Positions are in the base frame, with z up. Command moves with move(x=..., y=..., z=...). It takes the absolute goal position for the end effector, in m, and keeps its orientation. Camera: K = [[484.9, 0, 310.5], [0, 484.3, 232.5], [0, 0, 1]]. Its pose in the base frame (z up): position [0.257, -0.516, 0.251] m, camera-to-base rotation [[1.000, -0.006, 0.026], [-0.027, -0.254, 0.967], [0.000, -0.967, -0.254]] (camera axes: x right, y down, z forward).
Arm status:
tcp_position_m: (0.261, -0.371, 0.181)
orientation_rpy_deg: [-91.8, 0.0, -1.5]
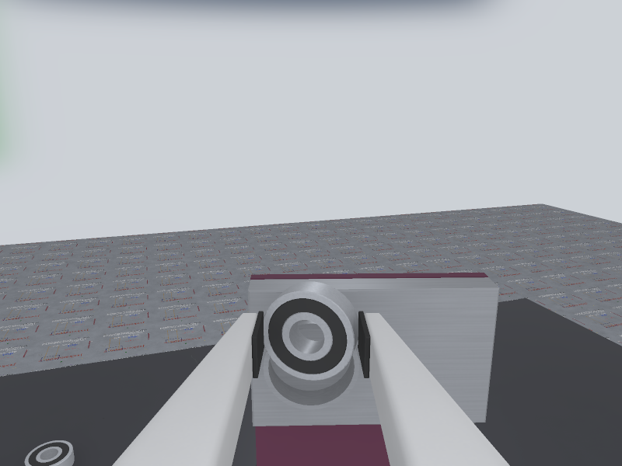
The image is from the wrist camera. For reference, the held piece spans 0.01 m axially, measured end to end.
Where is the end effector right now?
(0.261, -0.371, 0.181)

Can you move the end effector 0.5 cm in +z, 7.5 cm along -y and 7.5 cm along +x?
move(x=0.336, y=-0.446, z=0.186)

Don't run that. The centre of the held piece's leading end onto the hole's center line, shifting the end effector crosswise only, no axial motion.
move(x=0.260, y=-0.371, z=0.160)
